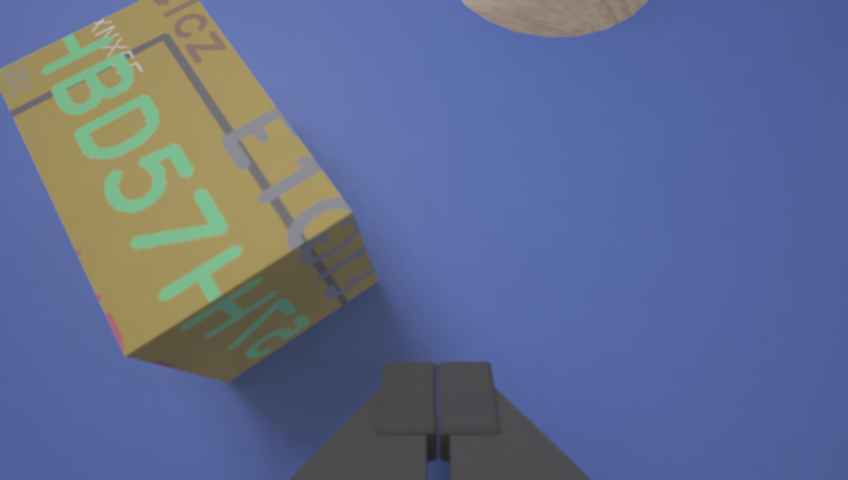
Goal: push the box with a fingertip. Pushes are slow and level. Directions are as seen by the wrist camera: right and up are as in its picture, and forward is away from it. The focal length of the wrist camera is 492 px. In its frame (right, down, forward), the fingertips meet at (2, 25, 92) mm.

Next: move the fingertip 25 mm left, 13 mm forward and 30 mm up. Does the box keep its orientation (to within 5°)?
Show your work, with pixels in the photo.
The push goes from (437, 375) to (317, 219).
In the photo, it goes mostly up.
The center of mass is at (206, 187). Projected to the push's height, it's at (213, 195).
The push's line passes right of the center of mass.
Pushing up, right of the center of mass, turns it counterclockwise.
Answer: No

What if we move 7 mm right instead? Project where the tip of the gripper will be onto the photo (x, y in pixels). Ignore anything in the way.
(476, 375)

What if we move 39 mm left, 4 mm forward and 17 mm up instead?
(237, 282)

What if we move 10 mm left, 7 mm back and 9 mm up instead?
(378, 335)

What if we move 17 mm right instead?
(528, 375)
